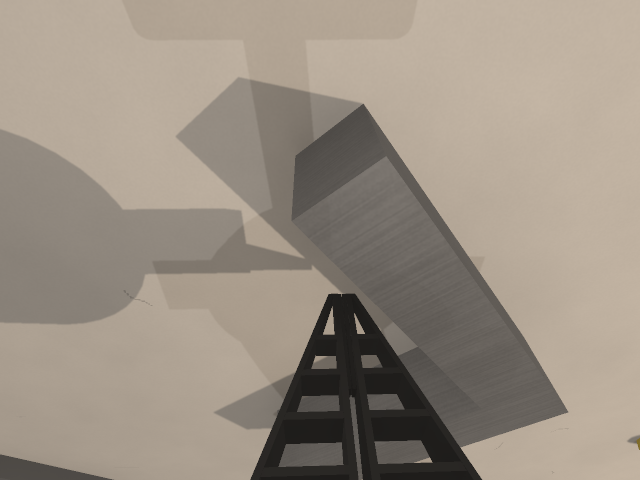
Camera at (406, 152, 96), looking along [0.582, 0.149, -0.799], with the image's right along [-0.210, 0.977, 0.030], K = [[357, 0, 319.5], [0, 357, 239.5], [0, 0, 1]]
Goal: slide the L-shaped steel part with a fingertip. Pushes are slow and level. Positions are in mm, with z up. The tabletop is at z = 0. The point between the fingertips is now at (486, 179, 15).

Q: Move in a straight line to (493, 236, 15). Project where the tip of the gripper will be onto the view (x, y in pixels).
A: (490, 331)

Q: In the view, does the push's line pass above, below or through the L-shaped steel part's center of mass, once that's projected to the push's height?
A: Above it

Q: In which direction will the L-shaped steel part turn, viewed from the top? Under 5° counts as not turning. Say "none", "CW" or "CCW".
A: CW
